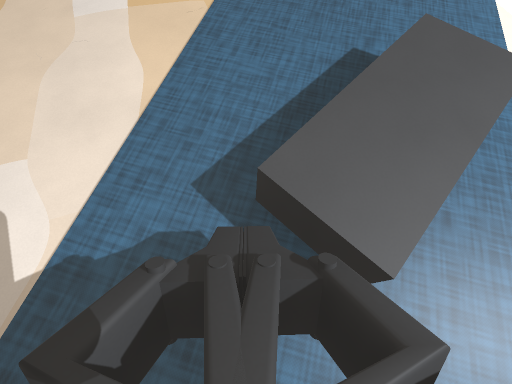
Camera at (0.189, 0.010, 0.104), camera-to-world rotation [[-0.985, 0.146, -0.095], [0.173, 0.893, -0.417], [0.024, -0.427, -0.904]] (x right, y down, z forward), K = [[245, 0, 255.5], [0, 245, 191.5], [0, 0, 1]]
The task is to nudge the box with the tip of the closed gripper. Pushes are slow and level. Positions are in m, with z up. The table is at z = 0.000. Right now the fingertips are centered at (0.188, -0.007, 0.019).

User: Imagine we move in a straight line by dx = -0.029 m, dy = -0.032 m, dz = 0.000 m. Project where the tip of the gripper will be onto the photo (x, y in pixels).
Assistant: (302, 160)

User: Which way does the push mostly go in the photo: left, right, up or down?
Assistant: up

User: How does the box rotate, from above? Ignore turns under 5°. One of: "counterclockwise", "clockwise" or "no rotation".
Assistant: clockwise

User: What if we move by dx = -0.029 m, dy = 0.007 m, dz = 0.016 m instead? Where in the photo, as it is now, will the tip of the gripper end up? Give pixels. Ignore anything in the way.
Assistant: (348, 244)

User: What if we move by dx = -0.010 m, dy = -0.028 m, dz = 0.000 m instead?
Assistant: (258, 175)

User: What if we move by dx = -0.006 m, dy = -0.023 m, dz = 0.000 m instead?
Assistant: (249, 187)

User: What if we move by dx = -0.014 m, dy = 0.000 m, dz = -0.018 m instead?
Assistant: (277, 253)

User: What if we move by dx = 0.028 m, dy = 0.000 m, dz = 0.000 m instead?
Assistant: (161, 264)

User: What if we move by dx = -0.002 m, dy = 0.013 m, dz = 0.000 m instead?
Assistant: (255, 288)
